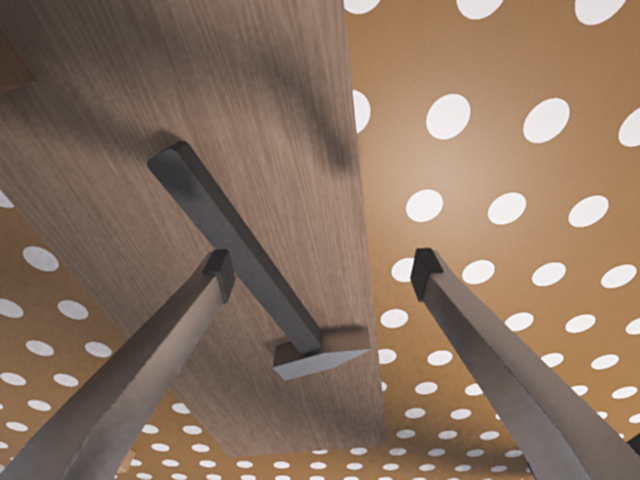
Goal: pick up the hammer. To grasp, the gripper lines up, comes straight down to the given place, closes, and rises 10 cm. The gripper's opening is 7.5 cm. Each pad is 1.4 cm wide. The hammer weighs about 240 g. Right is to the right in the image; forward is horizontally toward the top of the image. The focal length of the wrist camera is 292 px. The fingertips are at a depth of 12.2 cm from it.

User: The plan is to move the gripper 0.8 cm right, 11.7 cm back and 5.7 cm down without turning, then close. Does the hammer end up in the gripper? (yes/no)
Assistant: yes

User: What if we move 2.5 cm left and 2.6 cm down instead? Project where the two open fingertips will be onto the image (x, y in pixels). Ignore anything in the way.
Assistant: [194, 231] and [346, 230]

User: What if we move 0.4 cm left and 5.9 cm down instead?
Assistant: [251, 201] and [379, 199]

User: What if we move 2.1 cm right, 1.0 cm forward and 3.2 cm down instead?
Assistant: [287, 207] and [441, 206]

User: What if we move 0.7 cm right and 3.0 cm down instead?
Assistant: [261, 226] and [409, 225]

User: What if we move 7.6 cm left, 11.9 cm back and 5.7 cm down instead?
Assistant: [181, 334] and [274, 334]

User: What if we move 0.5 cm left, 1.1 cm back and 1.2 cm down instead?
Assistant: [233, 266] and [391, 265]

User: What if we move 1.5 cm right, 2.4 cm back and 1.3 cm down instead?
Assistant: [276, 285] and [426, 284]

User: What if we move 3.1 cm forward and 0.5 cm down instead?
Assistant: [221, 191] and [424, 189]
